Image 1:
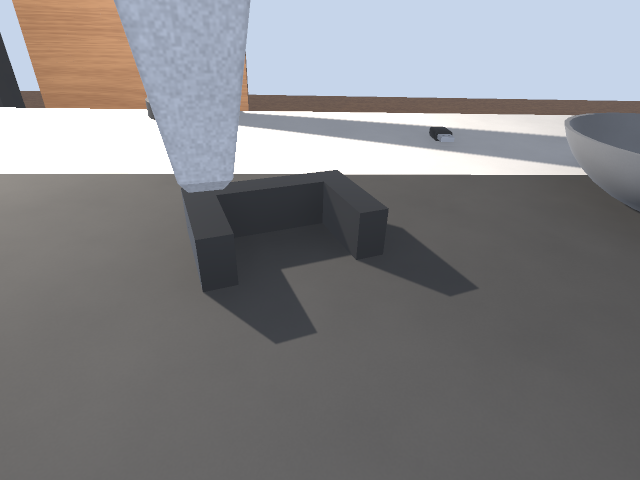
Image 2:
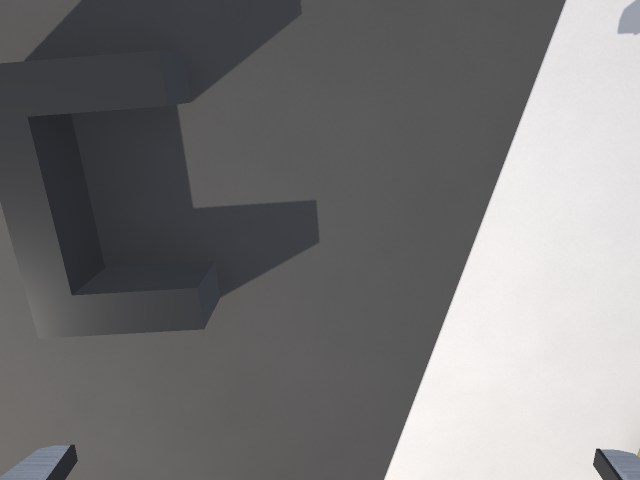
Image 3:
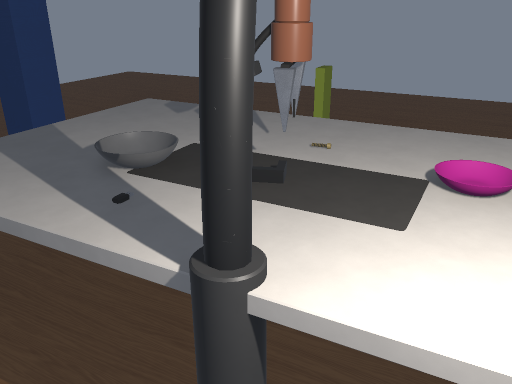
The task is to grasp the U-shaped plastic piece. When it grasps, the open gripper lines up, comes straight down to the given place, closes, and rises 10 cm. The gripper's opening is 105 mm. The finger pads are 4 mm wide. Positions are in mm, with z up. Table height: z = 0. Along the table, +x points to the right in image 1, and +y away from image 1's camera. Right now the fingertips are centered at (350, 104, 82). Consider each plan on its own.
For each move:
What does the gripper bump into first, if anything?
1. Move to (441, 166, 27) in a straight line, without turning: Nothing
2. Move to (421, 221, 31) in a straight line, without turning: Nothing
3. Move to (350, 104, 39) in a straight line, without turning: Nothing
